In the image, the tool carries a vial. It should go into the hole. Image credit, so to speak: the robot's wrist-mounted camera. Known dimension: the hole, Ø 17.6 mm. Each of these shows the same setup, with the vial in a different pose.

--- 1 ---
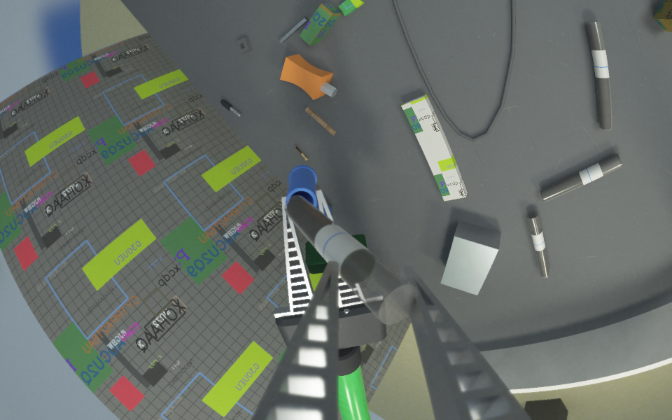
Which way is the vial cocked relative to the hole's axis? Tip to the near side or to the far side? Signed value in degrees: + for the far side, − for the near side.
7

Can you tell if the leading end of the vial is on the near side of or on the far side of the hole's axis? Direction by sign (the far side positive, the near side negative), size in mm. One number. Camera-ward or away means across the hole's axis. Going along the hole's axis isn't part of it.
-2.5
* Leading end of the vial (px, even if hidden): (295, 206)
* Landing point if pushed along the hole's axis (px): (296, 198)
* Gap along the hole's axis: 13.8 mm

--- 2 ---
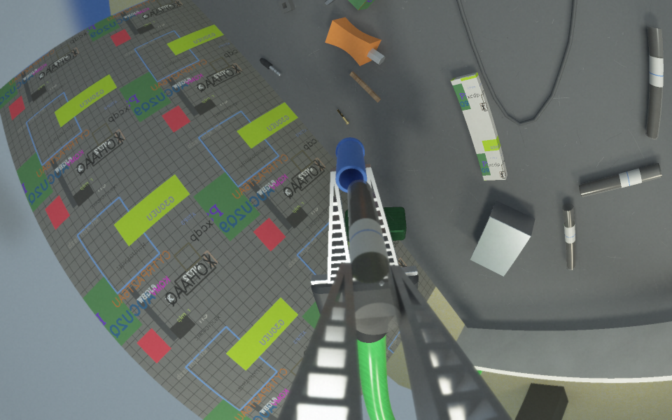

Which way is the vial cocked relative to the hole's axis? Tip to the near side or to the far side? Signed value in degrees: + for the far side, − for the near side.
8

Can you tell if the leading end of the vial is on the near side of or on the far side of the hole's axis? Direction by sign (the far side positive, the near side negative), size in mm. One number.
2.1
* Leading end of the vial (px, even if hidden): (359, 190)
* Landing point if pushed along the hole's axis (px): (358, 181)
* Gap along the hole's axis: 12.4 mm

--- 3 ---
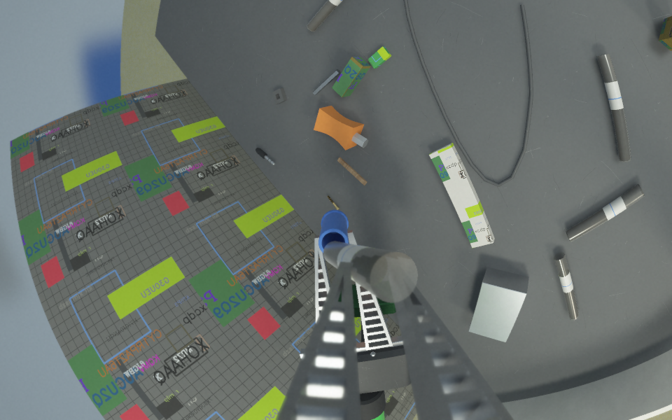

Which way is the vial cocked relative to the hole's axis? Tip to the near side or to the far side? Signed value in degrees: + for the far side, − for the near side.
18

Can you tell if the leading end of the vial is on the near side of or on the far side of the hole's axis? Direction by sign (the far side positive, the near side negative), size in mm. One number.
2.5
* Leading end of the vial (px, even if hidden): (334, 252)
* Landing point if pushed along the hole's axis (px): (334, 246)
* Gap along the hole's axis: 12.4 mm

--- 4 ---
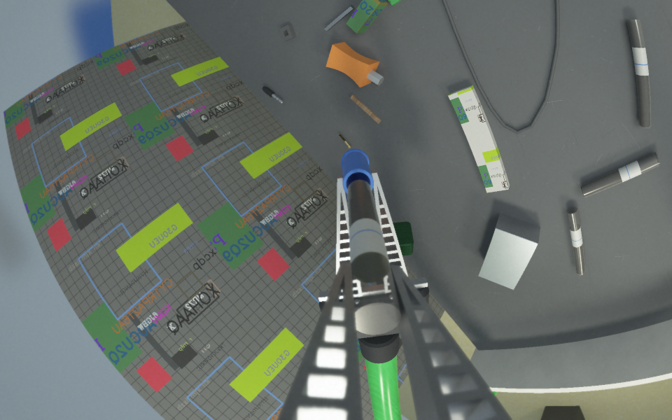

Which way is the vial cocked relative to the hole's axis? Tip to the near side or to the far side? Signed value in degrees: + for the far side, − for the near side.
0

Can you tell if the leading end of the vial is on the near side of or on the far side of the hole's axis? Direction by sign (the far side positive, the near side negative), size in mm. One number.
0.0
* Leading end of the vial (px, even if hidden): (359, 190)
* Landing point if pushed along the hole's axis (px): (358, 183)
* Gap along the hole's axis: 12.7 mm

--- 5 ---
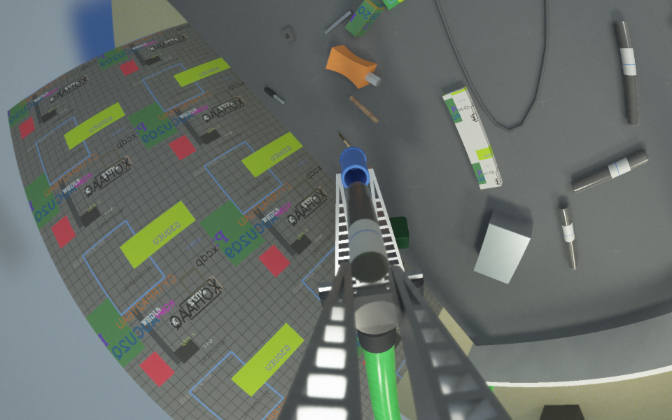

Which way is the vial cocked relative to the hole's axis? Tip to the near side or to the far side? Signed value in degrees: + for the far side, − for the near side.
1

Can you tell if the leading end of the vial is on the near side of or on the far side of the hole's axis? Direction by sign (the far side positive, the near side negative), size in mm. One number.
-0.6
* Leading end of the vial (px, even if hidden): (357, 192)
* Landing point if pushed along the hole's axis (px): (355, 177)
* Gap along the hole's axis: 29.5 mm

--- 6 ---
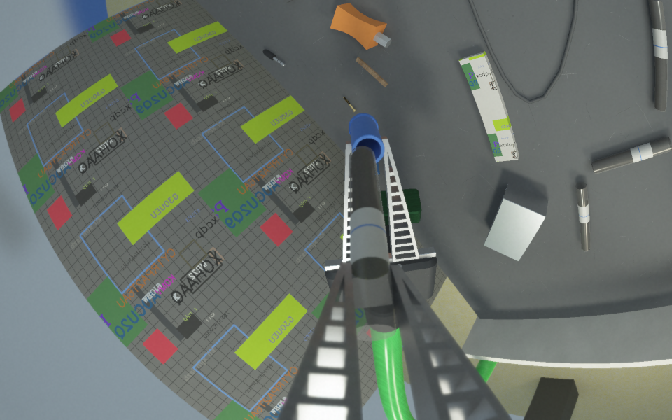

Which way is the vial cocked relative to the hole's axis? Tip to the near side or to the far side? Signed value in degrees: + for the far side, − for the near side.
-9

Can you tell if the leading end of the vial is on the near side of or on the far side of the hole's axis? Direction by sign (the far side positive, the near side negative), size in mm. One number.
-2.5
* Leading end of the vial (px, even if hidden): (362, 156)
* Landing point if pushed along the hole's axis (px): (360, 148)
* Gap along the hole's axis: 14.4 mm

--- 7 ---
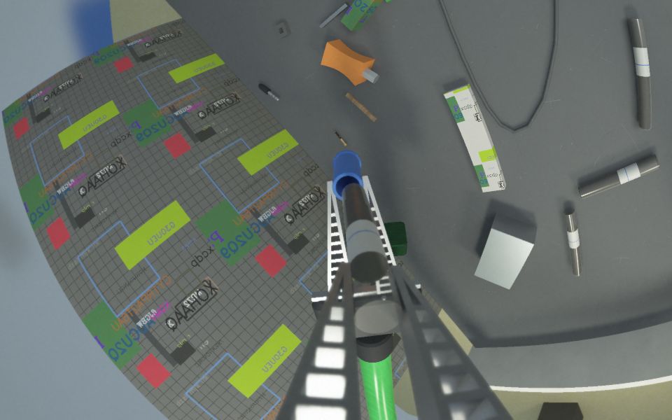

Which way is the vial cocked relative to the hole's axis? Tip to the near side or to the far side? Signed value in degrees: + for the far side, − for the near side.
3

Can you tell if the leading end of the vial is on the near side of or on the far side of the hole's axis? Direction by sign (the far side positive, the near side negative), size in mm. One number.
0.7
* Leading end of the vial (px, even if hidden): (353, 194)
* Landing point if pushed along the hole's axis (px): (353, 187)
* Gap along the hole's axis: 10.6 mm

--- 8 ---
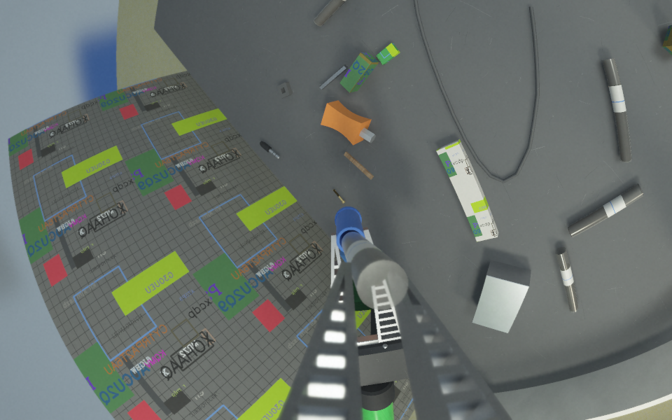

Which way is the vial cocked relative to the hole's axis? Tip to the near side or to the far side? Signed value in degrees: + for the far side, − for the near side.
15

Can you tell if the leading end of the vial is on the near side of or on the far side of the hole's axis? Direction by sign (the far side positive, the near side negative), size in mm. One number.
-4.1
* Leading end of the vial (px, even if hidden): (352, 242)
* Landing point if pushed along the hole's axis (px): (351, 235)
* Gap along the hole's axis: 15.3 mm
